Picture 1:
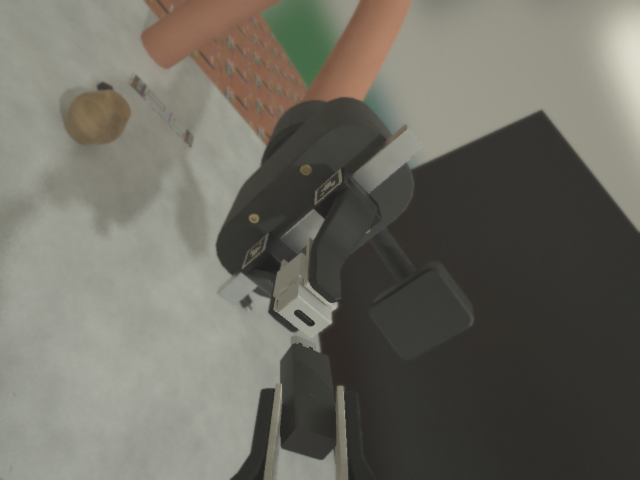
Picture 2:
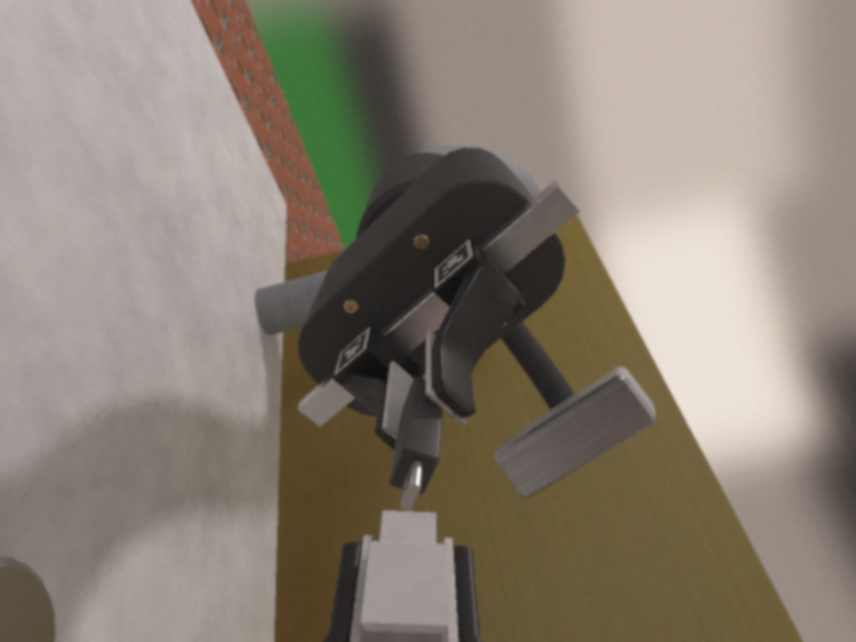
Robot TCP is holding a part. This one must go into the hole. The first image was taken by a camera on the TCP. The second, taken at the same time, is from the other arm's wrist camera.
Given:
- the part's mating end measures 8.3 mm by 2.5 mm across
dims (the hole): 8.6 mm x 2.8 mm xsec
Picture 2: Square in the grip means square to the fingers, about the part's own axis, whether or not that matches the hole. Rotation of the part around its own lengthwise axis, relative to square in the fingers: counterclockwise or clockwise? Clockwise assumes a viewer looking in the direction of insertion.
Clockwise
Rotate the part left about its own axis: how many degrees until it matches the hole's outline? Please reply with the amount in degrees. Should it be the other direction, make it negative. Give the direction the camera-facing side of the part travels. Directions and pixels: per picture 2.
15
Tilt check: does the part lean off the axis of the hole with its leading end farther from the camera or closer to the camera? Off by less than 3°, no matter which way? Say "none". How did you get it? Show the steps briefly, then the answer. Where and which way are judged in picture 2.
Leading end at (410, 498)
30 mm back along its center line: (421, 406)
If it were straight, that would be at (414, 412)
The difference has a component of 6.1 px closer to the camera
At about 3.18 px/mm, that's 6.1 / 3.18 = 1.9 mm
Its back end leans asin(1.9 / 30) = 4° that way, so its leading end points farther from the camera
Final answer: Farther
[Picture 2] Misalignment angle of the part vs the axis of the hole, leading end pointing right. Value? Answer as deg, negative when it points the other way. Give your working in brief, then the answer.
Leading end at (410, 498)
30 mm back along its center line: (421, 406)
If it were straight, that would be at (414, 412)
The difference has a component of 7.4 px right
At about 3.89 px/mm, that's 7.4 / 3.89 = 1.9 mm
Its back end leans asin(1.9 / 30) = 4° that way, so its leading end points left
Final answer: -4
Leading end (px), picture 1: (303, 341)
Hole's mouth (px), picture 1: (304, 318)
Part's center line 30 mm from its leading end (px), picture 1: (309, 429)
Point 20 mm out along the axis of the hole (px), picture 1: (301, 364)
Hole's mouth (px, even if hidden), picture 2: (408, 540)
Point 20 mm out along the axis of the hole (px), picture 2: (411, 467)
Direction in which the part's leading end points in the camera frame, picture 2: [-0.08, 0.51, -0.86]
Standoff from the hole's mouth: 10.7 mm
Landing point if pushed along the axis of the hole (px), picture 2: (408, 540)
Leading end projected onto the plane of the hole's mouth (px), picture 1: (304, 318)
